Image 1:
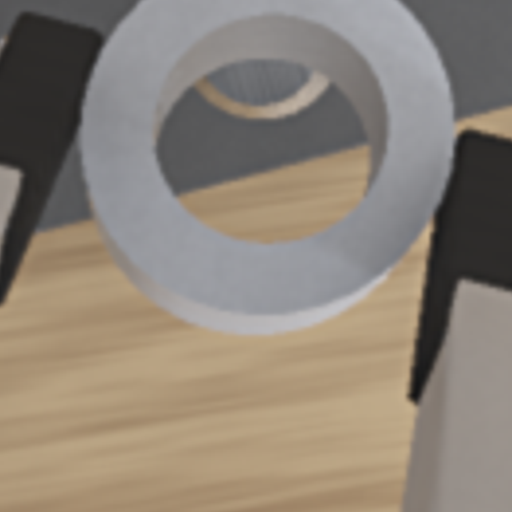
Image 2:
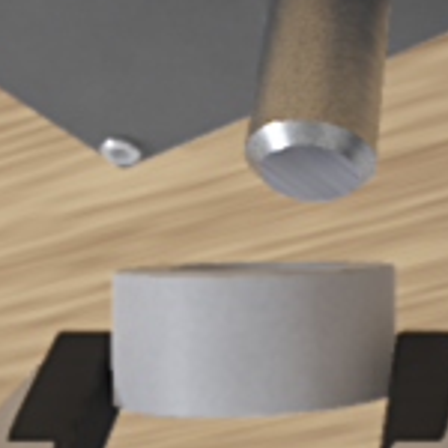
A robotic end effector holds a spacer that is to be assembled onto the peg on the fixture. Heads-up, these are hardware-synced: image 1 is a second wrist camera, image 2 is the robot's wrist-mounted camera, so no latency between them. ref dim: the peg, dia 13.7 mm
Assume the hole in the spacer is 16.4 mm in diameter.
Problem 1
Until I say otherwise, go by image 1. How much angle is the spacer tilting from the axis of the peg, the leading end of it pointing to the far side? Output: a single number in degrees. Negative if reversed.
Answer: 33
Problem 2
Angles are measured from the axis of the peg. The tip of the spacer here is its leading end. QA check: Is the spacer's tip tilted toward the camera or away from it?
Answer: The tip is tilted 33° away from the camera.
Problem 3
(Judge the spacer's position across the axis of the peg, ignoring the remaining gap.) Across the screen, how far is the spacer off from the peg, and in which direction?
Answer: 3.0 mm to the right
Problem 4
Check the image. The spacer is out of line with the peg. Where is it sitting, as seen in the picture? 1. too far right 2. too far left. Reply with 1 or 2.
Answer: 1
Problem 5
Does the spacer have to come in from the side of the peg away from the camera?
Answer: Yes
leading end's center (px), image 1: (263, 161)
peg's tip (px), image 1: (258, 48)
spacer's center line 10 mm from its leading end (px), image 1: (271, 132)
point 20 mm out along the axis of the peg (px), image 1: (231, 129)
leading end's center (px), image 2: (257, 266)
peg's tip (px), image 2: (309, 173)
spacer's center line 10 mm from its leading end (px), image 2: (258, 372)
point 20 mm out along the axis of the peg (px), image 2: (288, 347)
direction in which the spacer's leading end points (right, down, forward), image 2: [-0.01, -1.00, 0.02]
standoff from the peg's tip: 13.6 mm
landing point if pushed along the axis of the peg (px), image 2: (273, 149)
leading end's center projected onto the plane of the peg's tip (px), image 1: (279, 103)
